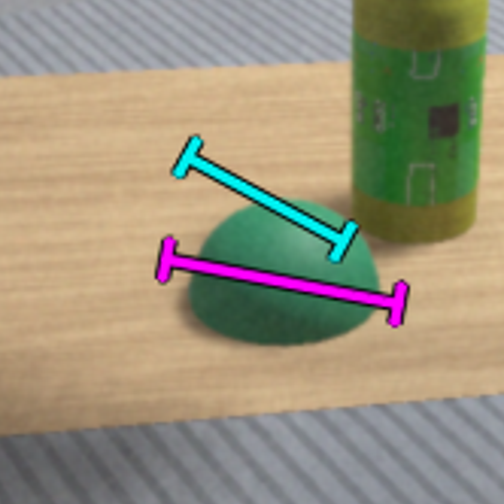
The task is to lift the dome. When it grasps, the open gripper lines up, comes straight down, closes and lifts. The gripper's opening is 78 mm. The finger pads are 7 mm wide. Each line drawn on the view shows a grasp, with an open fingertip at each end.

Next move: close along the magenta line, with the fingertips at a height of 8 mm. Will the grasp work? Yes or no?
Yes
